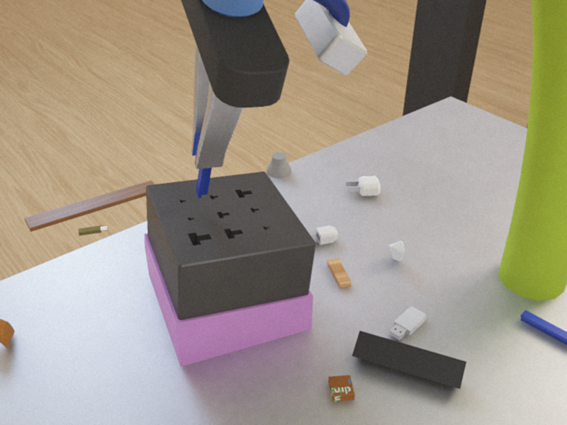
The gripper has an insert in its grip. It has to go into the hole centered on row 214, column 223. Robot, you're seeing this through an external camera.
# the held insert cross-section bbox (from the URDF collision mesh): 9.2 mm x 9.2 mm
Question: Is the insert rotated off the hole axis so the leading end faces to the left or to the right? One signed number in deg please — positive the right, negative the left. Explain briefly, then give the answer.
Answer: Leading end at [201, 193]
30 mm back along its center line: [205, 171]
If it were straight, that would be at [202, 164]
The difference has a component of 3.2 px to the right
At about 1.17 px/mm, that's 3.2 / 1.17 = 2.7 mm
Its rear end leans asin(2.7 / 30) = 5° that way, so its leading end points to the left
Answer: -5
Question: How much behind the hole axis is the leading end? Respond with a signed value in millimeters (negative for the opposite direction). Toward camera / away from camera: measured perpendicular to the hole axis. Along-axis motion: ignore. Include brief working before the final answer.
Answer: Leading end at [201, 193], hole at [223, 214]
Gap along the axis ≈ 14.0 mm
Pushed straight in, it lands at [201, 207]
Its miss has a component of 6.4 px away from the viewer
Scale that way ≈ 0.61 px/mm
Offset = 6.4 / 0.61 = 10.5 mm
Answer: 10.5
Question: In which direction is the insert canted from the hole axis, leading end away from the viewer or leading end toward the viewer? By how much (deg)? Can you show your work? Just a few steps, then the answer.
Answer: Leading end at [201, 193]
30 mm back along its center line: [205, 171]
If it were straight, that would be at [202, 164]
The difference has a component of 5.0 px toward the viewer
At about 0.57 px/mm, that's 5.0 / 0.57 = 8.8 mm
Its rear end leans asin(8.8 / 30) = 17° that way, so its leading end points away from the viewer
Answer: 17° away
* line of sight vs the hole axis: 56°
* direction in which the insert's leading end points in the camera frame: [-0.20, 0.63, 0.75]
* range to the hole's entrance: 56.5 cm
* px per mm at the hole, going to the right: 1.1
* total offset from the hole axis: 22.5 mm
